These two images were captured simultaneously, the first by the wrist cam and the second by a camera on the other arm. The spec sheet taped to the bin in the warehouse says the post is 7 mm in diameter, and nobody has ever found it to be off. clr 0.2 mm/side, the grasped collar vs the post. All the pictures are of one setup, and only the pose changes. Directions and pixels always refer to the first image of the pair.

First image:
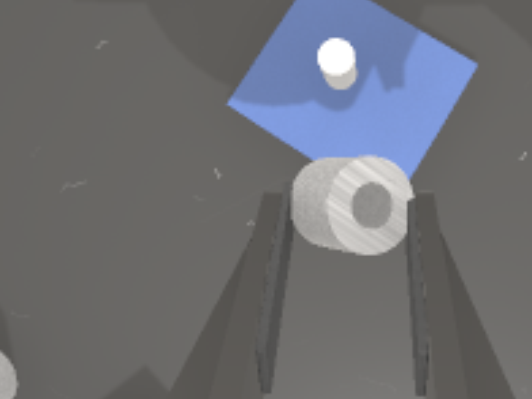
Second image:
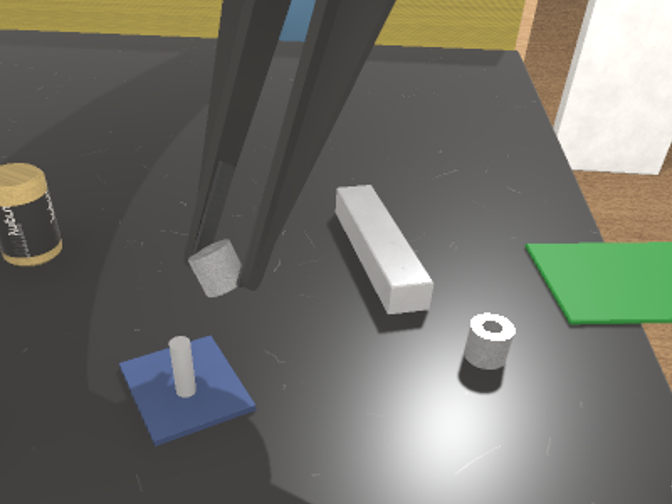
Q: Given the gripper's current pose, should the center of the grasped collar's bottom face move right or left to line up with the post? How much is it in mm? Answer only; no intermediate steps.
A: right, 0.5 mm

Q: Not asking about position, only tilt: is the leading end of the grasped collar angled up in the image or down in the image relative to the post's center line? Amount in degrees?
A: up, 1°

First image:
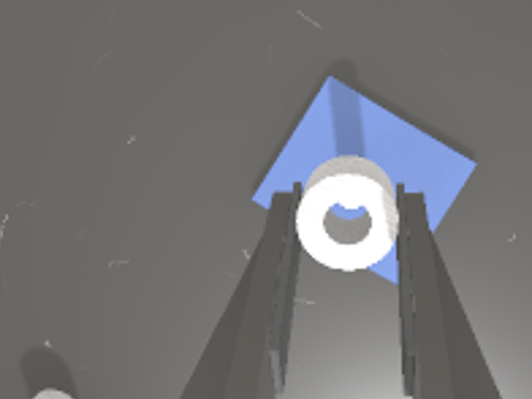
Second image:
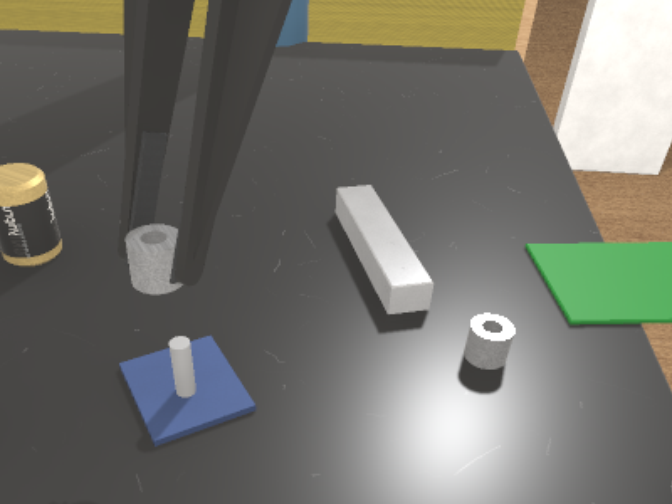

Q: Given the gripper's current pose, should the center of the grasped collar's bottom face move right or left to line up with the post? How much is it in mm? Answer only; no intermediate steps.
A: 0.0 mm

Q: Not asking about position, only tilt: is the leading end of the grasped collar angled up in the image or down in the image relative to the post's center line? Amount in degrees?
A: up, 2°

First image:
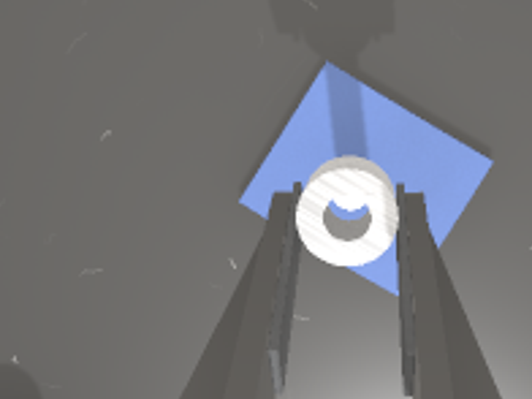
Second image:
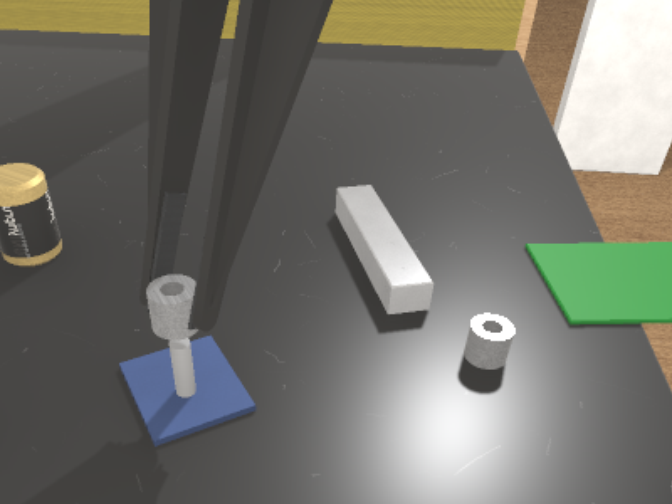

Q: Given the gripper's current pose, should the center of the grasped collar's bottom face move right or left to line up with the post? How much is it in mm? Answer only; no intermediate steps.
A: 0.0 mm

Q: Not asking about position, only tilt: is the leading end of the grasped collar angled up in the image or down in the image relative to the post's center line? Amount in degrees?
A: 0°

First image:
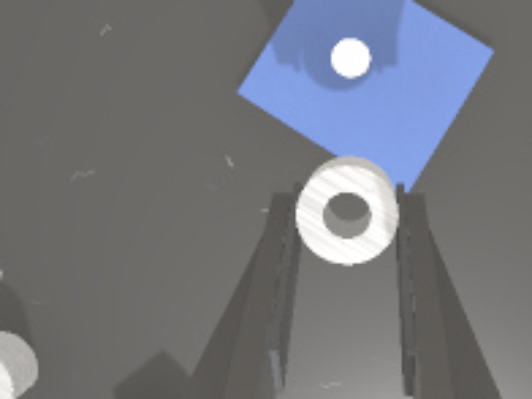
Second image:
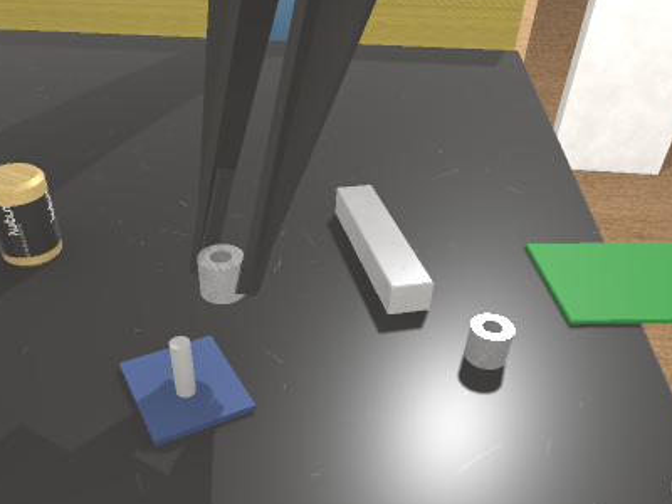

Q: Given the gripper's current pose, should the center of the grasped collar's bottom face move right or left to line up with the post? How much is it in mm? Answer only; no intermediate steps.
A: 0.0 mm

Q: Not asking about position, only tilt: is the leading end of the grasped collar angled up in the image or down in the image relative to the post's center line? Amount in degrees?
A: 0°

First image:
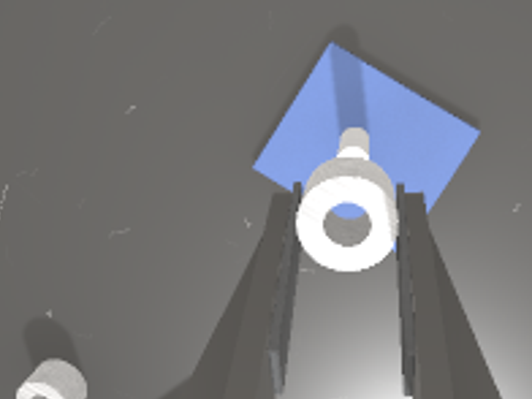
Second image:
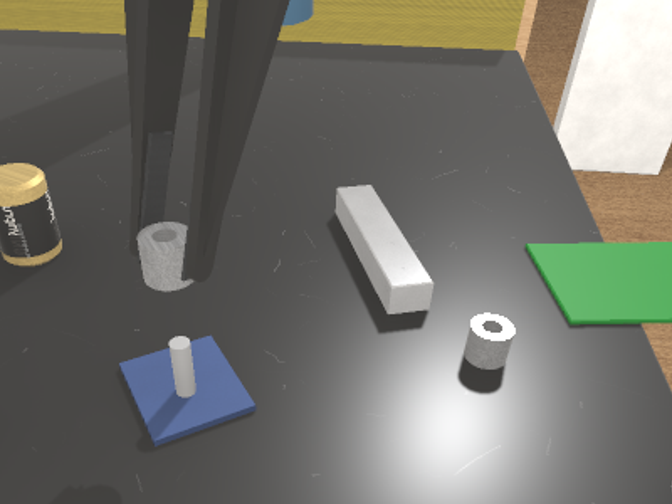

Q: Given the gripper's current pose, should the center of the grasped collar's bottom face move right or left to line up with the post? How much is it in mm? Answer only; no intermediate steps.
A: 0.0 mm

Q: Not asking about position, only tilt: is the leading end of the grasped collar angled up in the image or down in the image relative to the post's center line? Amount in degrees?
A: 0°
